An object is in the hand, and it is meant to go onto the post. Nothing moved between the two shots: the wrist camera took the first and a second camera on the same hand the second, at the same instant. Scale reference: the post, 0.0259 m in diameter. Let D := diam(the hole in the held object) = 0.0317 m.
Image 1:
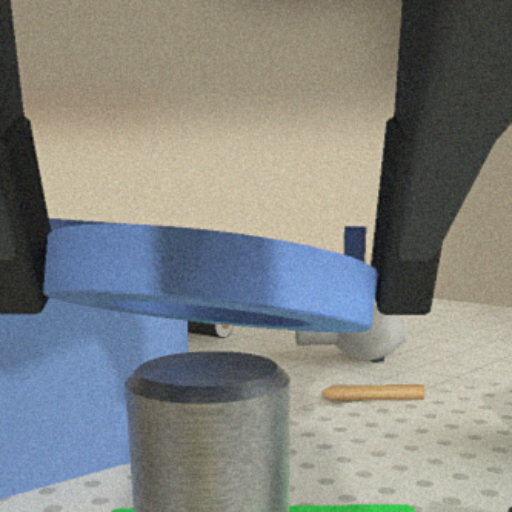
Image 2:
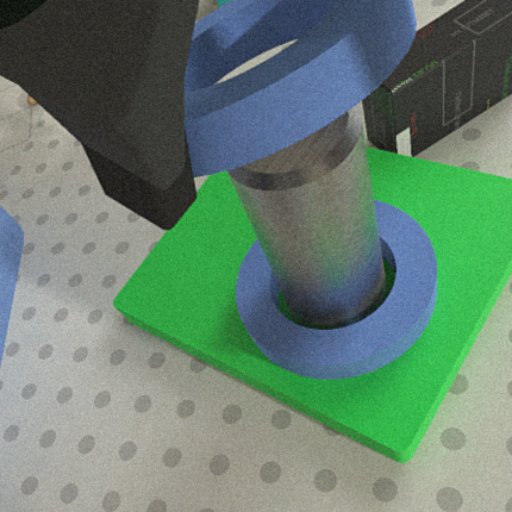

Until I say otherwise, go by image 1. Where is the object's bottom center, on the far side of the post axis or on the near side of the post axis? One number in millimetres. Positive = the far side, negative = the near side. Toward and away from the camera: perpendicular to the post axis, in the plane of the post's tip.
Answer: +2.6
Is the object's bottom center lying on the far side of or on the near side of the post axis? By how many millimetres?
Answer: 2.6 mm to the far side
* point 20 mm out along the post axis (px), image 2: (254, 17)
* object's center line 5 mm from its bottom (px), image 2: (252, 56)
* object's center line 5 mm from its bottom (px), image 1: (213, 282)
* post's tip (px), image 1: (207, 366)
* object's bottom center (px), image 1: (210, 314)
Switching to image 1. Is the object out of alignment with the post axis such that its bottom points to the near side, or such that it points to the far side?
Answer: near side
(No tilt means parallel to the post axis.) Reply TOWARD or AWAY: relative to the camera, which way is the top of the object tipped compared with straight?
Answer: AWAY
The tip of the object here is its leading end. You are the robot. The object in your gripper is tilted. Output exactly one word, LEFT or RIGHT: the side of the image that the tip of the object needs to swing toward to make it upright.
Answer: RIGHT
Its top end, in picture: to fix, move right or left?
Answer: left
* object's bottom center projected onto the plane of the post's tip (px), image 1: (211, 362)
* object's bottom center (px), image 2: (264, 85)
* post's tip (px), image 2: (287, 127)
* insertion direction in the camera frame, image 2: [0.29, 0.46, 0.84]
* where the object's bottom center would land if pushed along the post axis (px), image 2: (276, 122)
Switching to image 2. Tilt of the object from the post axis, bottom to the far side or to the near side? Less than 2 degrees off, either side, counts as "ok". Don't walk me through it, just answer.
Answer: near side
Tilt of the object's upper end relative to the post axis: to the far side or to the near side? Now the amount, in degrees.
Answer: 14.6 degrees to the far side
